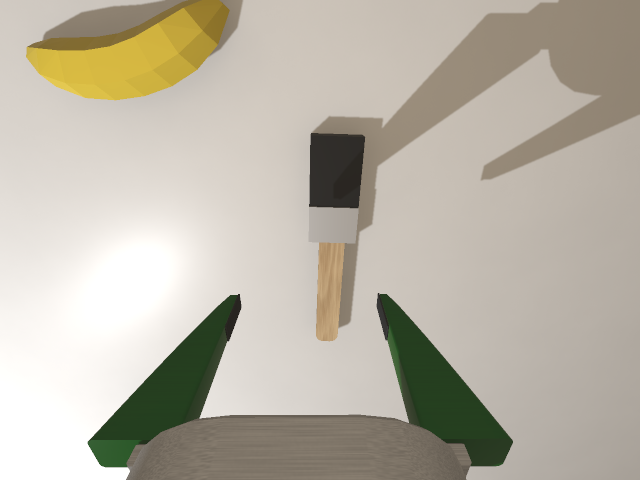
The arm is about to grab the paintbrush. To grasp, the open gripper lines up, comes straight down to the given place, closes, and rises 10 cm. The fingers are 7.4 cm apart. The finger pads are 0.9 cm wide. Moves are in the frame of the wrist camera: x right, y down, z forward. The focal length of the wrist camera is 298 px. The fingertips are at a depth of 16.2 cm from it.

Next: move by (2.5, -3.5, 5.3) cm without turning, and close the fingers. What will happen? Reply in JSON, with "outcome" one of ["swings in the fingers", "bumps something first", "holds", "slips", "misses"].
{"outcome": "holds"}

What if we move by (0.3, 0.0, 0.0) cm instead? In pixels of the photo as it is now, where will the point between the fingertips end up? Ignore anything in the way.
(313, 300)

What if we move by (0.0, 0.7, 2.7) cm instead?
(310, 302)

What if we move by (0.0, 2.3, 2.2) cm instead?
(310, 329)

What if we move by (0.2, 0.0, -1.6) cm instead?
(310, 306)

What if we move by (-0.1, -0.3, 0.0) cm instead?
(306, 294)

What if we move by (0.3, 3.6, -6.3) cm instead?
(310, 444)

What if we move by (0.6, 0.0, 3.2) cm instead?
(319, 290)

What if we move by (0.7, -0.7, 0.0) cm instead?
(322, 286)
